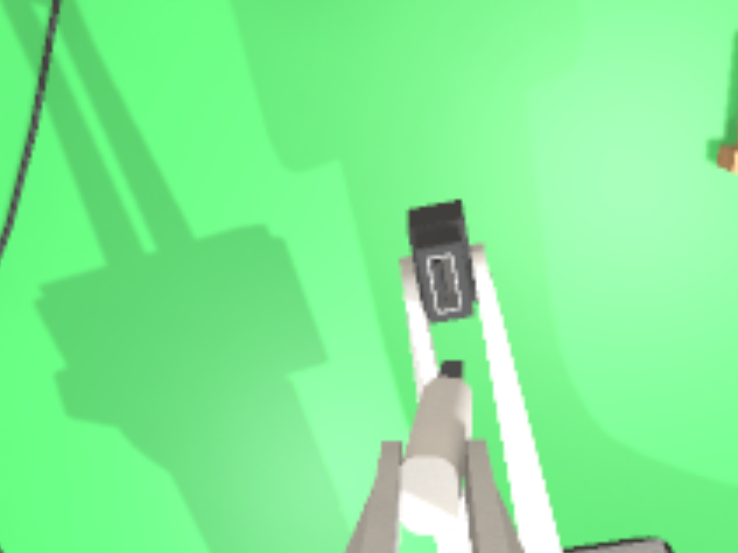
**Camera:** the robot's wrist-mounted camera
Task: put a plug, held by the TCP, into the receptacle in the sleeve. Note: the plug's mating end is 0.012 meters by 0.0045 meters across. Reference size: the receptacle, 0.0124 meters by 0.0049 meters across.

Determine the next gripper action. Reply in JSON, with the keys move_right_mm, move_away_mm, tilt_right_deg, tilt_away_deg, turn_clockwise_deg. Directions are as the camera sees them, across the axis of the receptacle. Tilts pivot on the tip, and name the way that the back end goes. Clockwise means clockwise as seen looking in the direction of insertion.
{"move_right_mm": -0.3, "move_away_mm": -14.5, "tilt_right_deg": 7, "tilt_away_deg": 2, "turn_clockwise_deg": -10}
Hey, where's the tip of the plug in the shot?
(453, 386)
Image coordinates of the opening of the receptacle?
(444, 283)
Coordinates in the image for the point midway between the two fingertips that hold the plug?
(433, 463)
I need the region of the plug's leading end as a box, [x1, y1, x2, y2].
[442, 359, 464, 413]
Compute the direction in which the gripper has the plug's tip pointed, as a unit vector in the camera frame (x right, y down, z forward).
[0.15, -0.42, 0.90]
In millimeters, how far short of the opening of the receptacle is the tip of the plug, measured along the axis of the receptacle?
24.1 mm
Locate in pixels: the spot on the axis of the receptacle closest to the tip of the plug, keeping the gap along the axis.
(447, 322)
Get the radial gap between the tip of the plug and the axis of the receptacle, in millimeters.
14.5 mm
